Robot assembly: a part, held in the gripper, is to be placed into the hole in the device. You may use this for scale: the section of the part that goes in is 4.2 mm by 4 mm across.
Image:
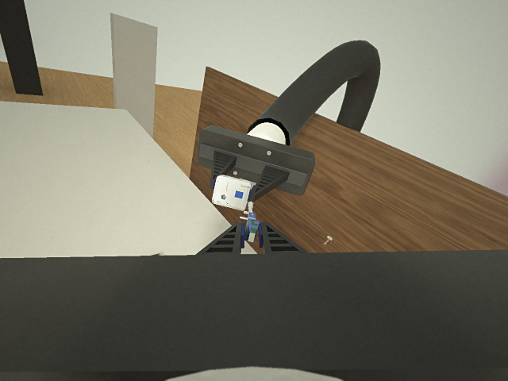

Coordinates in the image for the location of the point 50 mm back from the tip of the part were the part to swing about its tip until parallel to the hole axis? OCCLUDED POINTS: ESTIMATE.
(245,219)
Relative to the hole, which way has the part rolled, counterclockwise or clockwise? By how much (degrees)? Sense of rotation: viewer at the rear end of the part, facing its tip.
Unclear from this view: somewhere between 18° clockwise and 30° counterclockwise. I'd look again from closer, or from another side.
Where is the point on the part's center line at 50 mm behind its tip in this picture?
(251,222)
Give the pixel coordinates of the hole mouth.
(223,197)
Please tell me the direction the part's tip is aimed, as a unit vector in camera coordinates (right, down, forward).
[0.01, -0.18, 0.98]
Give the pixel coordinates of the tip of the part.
(250,203)
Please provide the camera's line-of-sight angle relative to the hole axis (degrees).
14°
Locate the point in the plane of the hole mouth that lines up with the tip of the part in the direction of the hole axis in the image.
(250,203)
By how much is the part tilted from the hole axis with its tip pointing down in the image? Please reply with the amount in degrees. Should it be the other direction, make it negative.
-2
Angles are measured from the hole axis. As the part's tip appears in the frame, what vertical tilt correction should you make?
Tip tilted down
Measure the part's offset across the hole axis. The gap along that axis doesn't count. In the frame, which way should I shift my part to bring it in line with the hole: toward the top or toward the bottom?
top
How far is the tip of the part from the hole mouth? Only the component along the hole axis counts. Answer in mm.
Unclear when looking along the axis: roughly 0 to 8 mm. A look from the side would settle it.
